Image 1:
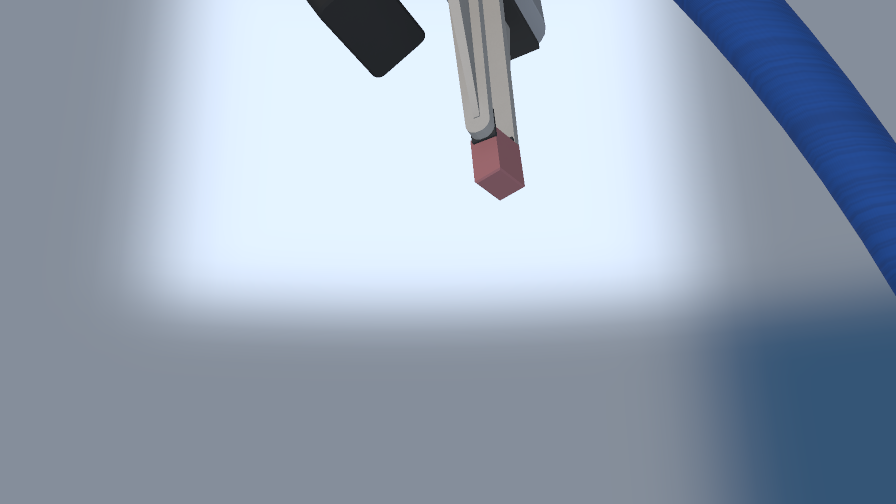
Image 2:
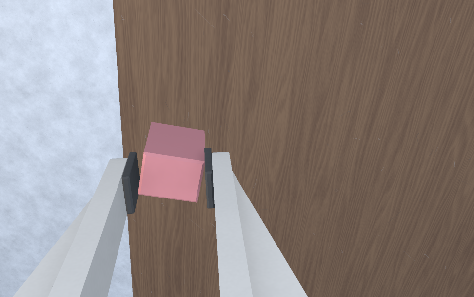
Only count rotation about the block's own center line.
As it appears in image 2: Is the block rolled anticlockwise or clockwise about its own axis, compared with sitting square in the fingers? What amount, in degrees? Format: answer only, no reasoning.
Clockwise, 14°
